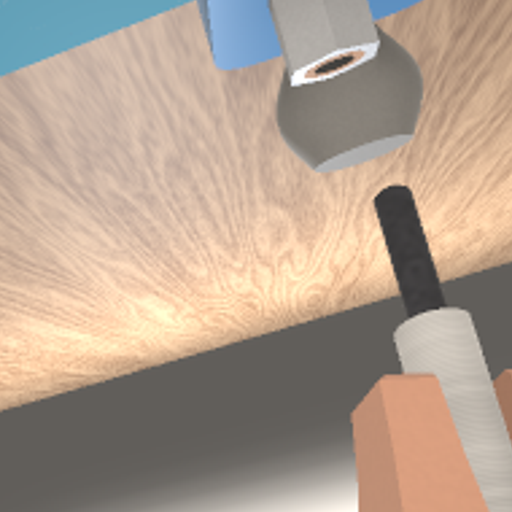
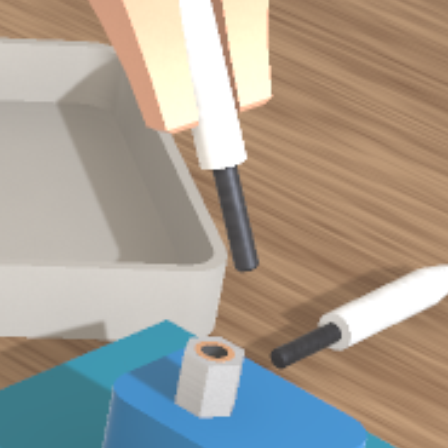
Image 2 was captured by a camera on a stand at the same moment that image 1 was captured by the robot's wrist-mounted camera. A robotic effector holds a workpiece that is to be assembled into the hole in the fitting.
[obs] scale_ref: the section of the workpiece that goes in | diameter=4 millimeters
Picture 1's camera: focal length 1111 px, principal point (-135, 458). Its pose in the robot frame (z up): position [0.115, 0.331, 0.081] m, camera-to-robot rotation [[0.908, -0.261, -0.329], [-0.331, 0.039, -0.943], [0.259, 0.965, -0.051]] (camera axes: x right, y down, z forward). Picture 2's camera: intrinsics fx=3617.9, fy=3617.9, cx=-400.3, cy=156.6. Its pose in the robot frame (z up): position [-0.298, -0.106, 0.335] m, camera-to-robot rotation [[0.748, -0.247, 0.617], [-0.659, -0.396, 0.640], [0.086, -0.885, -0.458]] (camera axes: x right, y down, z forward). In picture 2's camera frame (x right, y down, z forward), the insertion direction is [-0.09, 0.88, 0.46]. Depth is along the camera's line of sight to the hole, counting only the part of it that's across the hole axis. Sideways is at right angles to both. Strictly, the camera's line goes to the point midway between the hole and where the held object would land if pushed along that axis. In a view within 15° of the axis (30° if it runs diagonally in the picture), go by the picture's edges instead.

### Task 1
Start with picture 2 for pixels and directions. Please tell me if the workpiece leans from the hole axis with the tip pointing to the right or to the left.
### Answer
Right
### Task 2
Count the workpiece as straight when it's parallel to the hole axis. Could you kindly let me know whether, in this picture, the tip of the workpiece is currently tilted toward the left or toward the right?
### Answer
The tip is tilted toward the right.
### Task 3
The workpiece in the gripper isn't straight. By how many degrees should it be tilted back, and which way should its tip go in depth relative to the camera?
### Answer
12°, tip away from the camera
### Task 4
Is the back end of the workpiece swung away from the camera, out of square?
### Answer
Yes
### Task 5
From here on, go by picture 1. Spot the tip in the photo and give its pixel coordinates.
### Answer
(391, 192)
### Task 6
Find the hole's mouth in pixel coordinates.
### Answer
(334, 64)
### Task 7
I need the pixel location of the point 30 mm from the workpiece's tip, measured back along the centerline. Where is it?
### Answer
(462, 427)
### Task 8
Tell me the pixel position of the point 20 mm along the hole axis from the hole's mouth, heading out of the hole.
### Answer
(384, 233)
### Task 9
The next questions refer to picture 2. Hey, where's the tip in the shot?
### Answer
(247, 269)
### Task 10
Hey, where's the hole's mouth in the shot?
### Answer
(214, 351)
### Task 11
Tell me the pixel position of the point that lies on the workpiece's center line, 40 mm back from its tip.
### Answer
(193, 31)
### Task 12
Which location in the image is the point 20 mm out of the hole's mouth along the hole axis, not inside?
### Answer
(235, 244)
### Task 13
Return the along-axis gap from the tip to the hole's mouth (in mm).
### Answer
15.6 mm
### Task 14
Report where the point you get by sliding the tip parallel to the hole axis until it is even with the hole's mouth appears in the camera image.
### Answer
(231, 352)
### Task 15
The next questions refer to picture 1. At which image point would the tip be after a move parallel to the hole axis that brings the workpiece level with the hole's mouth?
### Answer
(352, 62)
